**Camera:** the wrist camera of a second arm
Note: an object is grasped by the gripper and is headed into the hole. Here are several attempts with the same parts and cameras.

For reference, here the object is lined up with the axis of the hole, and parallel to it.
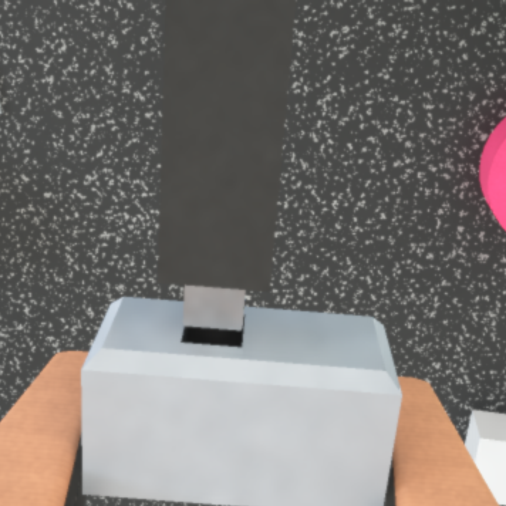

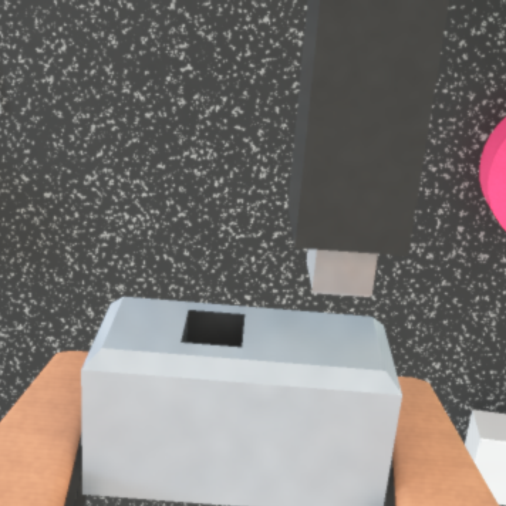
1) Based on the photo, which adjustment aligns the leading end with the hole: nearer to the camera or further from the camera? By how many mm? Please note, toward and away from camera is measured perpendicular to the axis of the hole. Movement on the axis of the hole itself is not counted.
1.1 mm nearer
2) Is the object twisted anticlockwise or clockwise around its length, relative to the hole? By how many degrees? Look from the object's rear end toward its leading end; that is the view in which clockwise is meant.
2 degrees anticlockwise
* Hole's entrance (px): x=214, y=327
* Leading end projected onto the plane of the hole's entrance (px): x=330, y=334
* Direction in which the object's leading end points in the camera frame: [-0.08, 0.89, 0.45]

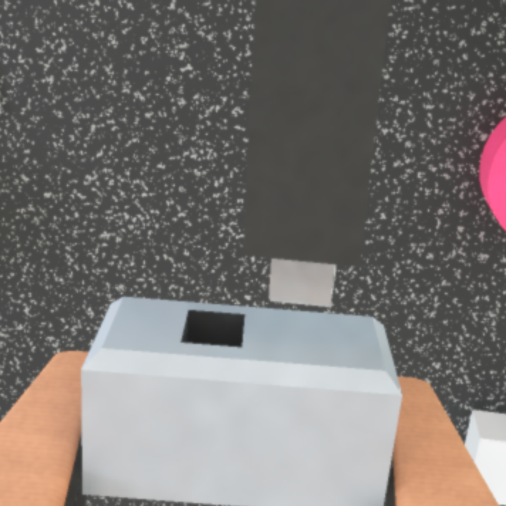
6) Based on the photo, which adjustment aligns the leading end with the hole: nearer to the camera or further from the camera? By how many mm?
1.9 mm further
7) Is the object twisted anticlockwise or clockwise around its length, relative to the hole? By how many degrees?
6 degrees clockwise
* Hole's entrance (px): x=214, y=327
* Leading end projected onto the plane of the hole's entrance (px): x=297, y=342
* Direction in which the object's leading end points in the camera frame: [-0.05, 0.88, 0.48]

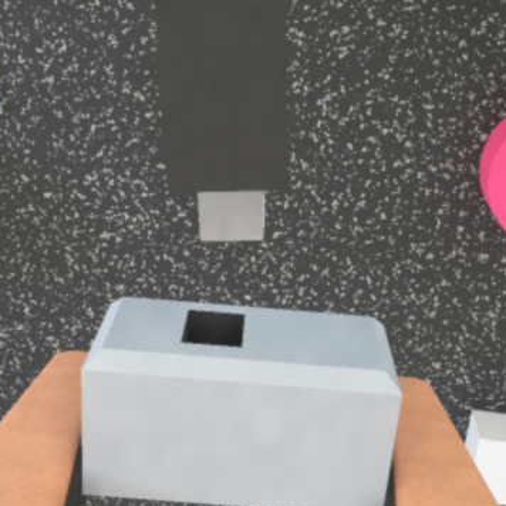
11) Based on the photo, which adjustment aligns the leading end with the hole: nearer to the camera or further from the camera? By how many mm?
1.1 mm further
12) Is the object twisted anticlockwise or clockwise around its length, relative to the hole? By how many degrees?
0 degrees
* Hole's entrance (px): x=214, y=327
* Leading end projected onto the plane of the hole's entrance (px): x=226, y=332
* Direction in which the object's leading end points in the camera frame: [0.03, 0.89, 0.45]

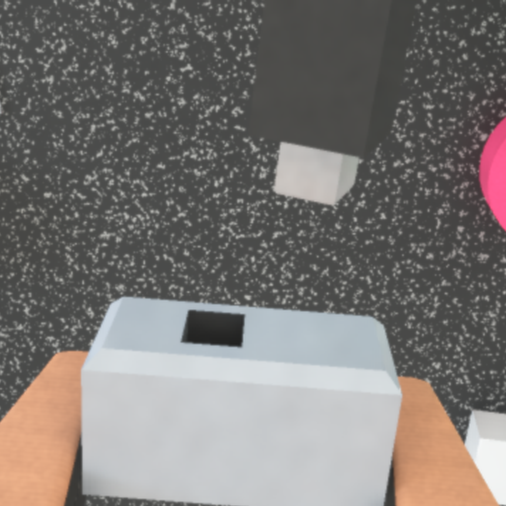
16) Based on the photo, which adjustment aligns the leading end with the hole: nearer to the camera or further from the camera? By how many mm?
0.6 mm nearer
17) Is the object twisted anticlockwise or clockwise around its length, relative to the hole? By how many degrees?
17 degrees clockwise
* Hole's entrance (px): x=214, y=327
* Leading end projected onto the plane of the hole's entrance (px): x=299, y=332
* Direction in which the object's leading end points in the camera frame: [-0.13, 0.88, 0.45]

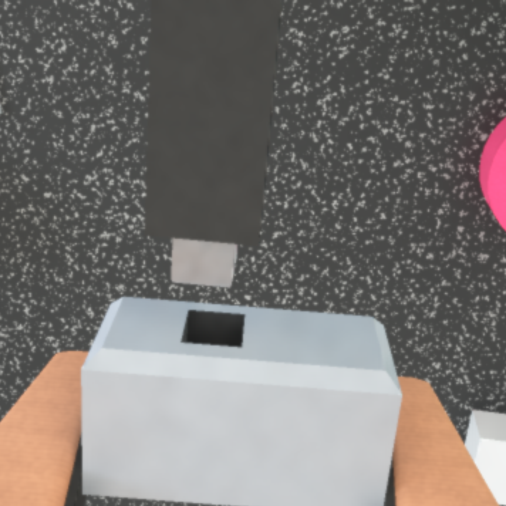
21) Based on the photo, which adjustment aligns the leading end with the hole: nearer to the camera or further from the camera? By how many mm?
0.6 mm nearer
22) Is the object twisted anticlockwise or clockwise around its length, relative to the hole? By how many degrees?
1 degree clockwise
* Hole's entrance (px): x=214, y=327
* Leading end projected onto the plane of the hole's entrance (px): x=202, y=324
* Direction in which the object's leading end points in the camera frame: [-0.09, 0.89, 0.45]

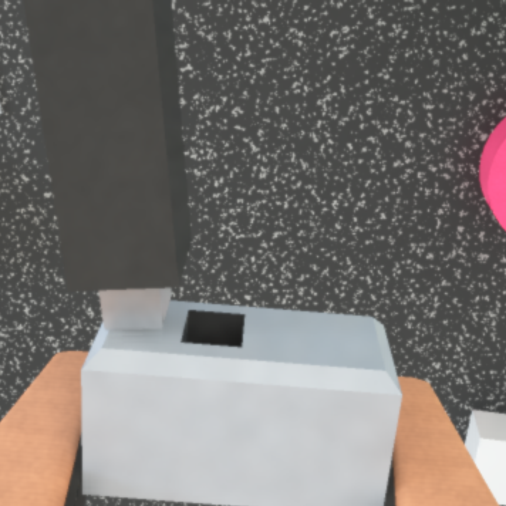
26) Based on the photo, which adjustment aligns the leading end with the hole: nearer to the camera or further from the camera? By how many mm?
1.1 mm nearer
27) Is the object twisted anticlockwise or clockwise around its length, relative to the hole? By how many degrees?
0 degrees
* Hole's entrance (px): x=214, y=327
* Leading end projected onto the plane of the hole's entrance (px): x=139, y=320
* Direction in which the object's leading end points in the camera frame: [0.05, 0.89, 0.45]

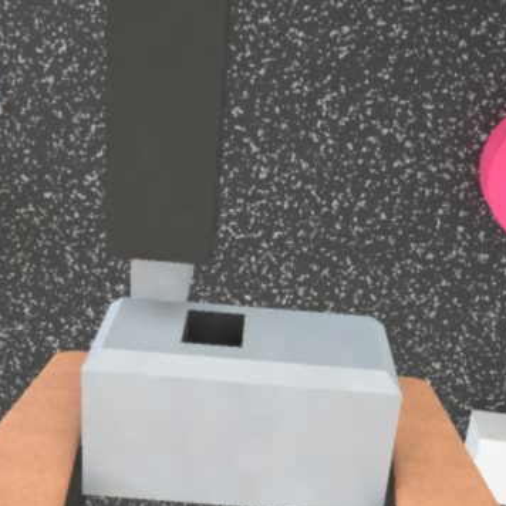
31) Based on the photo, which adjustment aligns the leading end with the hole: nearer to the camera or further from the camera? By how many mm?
6.8 mm nearer
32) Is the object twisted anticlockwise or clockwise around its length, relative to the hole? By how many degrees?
0 degrees
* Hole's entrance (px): x=214, y=327
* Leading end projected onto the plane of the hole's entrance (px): x=162, y=300
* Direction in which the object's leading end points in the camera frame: [-0.09, 0.89, 0.45]
